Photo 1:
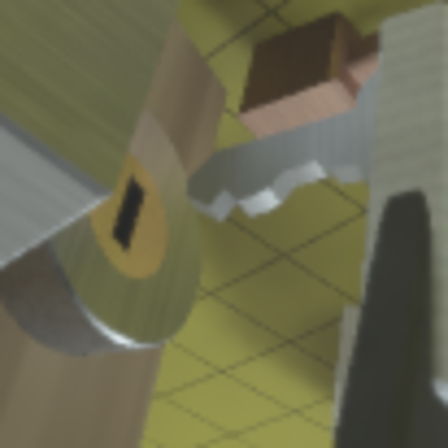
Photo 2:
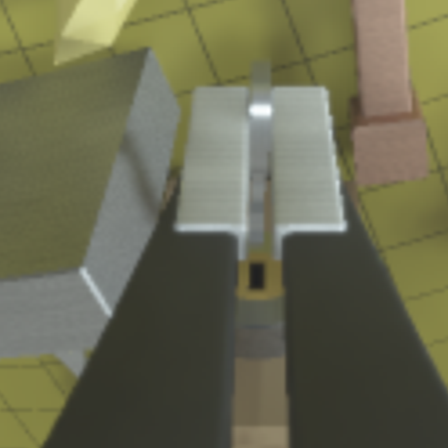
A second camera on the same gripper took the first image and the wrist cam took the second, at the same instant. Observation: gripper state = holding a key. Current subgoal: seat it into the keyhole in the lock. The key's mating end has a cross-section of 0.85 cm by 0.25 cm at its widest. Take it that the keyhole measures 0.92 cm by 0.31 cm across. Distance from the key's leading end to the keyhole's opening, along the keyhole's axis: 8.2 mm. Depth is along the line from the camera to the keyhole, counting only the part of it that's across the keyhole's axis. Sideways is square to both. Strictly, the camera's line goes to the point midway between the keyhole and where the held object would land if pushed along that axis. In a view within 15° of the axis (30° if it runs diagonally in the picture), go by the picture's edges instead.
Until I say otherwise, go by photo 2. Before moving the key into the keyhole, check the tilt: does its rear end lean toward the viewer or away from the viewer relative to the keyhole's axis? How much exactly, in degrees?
5° away

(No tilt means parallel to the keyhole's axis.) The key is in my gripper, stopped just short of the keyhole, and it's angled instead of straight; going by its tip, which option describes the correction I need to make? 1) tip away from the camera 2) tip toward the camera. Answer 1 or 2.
1

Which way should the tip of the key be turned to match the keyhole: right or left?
Right

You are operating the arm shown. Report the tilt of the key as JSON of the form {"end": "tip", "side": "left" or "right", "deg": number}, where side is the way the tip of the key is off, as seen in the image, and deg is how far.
{"end": "tip", "side": "left", "deg": 2}

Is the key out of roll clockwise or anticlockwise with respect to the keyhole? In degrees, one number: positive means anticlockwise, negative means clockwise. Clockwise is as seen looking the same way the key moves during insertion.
1

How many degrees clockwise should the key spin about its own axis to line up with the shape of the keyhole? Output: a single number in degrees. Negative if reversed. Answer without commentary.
1
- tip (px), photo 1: (192, 193)
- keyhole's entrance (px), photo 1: (128, 213)
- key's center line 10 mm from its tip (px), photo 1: (279, 169)
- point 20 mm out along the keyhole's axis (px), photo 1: (293, 177)
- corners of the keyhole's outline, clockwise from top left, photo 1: (130, 173), (145, 191), (126, 254), (110, 235)
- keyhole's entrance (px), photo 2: (257, 276)
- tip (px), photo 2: (255, 243)
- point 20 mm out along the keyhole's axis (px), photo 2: (257, 198)
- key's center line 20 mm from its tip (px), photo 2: (258, 156)
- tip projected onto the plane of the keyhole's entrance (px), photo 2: (255, 273)
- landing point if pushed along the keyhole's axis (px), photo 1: (128, 207)
